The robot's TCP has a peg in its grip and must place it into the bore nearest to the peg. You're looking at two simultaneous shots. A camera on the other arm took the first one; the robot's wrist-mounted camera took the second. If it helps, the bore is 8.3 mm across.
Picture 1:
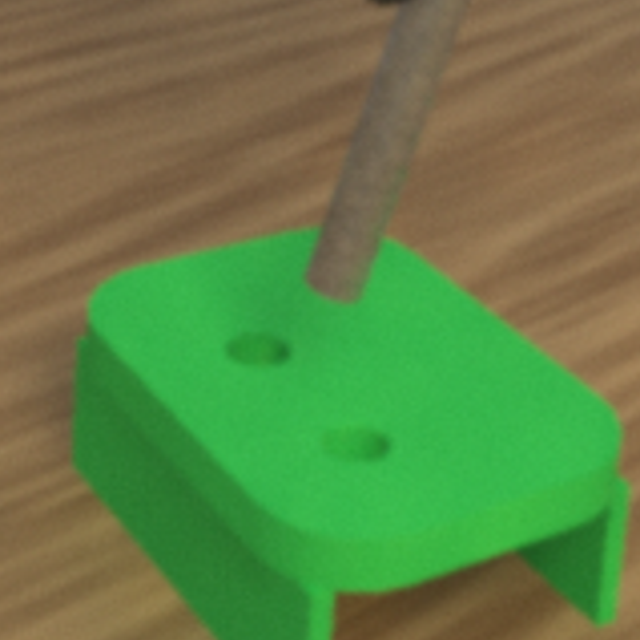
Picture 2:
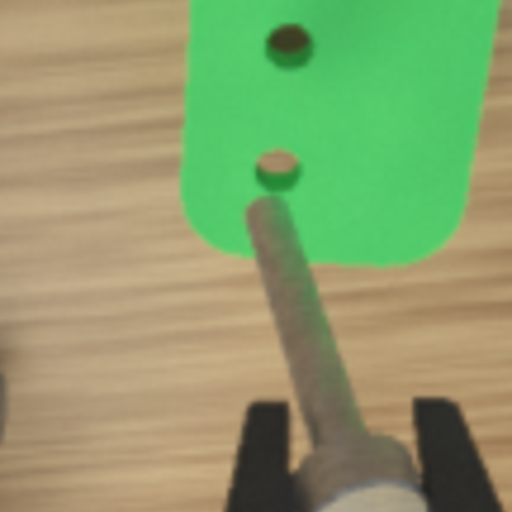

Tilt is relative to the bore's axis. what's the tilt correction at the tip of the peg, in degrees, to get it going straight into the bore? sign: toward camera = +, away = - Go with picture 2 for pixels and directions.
-9°
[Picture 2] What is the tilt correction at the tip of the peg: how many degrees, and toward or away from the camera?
9° away from the camera
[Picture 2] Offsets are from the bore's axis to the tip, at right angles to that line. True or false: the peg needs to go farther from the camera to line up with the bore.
True
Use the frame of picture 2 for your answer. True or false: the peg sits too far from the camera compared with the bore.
False
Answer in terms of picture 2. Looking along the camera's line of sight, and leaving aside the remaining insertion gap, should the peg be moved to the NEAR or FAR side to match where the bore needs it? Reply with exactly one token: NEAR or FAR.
FAR
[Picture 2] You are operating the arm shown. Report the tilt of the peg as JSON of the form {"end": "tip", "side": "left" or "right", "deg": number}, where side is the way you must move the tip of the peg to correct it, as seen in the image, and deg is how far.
{"end": "tip", "side": "right", "deg": 11}
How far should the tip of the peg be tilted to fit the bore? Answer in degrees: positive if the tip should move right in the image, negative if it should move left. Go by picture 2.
+11°
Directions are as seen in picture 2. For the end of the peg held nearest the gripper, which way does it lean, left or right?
right
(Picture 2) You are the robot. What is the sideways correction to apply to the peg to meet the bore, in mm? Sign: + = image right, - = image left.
+2 mm
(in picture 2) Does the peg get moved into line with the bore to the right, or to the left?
right
